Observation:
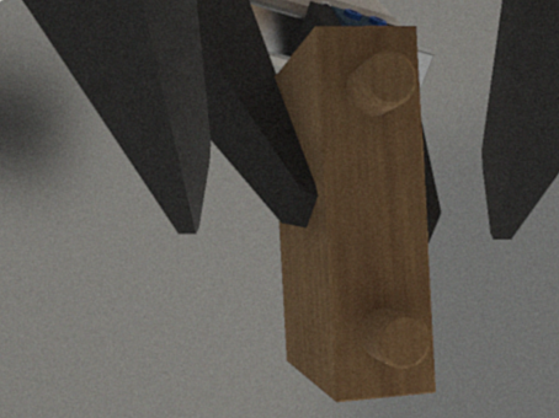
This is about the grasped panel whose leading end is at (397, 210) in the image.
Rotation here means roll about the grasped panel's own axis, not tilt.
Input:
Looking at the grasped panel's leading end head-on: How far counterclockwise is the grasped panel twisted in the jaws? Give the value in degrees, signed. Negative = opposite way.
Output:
+14
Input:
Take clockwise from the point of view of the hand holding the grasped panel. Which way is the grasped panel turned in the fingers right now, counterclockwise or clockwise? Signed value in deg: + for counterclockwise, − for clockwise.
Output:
-14
